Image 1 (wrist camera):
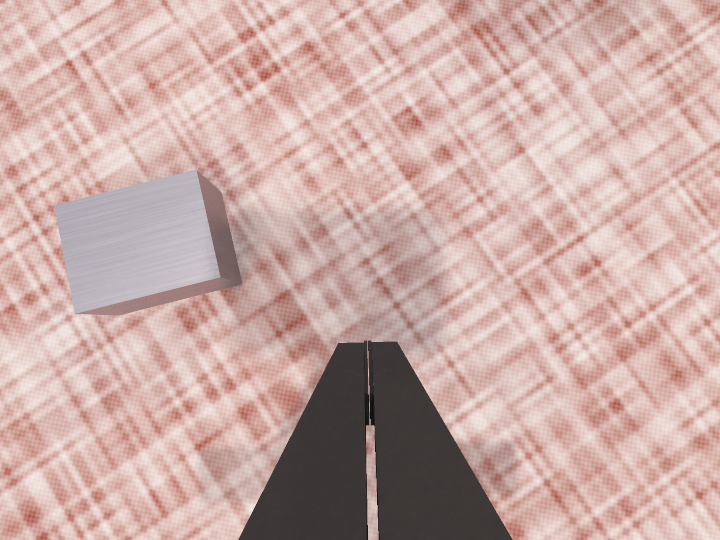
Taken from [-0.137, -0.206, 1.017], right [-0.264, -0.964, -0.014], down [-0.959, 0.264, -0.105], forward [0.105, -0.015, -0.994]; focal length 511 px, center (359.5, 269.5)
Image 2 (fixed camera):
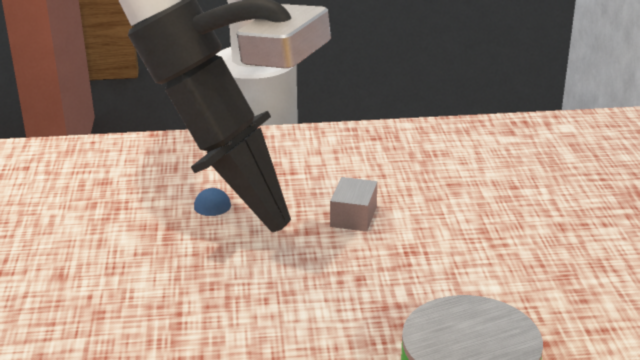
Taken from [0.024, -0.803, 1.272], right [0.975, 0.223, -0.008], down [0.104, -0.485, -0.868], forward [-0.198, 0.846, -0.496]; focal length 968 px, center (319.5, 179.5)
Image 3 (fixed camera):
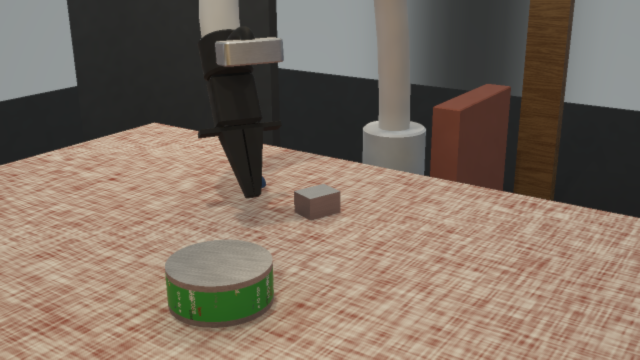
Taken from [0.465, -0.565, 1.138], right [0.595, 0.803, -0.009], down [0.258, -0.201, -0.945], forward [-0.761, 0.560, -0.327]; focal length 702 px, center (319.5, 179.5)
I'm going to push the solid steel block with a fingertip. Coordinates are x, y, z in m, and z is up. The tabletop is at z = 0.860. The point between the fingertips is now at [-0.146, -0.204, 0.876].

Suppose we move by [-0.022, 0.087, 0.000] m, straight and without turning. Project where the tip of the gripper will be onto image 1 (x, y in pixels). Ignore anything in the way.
[76, 522]

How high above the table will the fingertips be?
0.016 m

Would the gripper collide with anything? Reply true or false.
false

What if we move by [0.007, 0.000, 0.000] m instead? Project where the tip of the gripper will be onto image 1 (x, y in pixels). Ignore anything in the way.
[360, 329]
